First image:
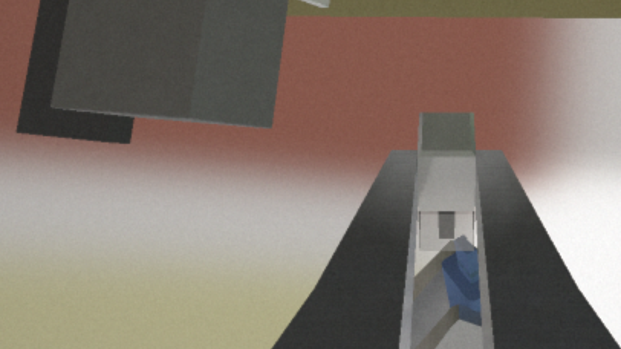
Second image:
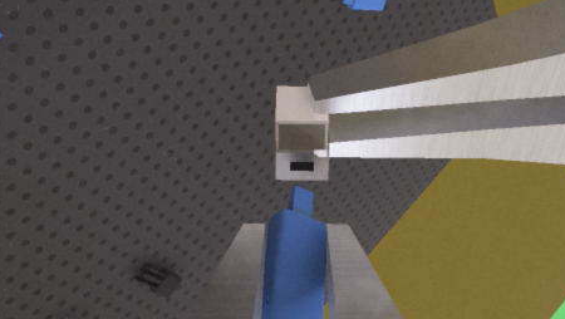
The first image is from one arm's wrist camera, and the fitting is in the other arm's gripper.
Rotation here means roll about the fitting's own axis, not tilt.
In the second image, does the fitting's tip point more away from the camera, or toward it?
away
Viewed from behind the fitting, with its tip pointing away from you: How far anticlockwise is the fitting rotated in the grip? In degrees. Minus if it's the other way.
-30.7
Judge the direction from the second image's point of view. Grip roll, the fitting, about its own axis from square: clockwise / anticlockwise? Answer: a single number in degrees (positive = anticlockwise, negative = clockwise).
-30.7
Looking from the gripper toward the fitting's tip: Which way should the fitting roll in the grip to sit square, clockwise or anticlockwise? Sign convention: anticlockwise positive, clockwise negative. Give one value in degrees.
30.7
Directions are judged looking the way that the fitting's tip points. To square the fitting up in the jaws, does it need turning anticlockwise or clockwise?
anticlockwise
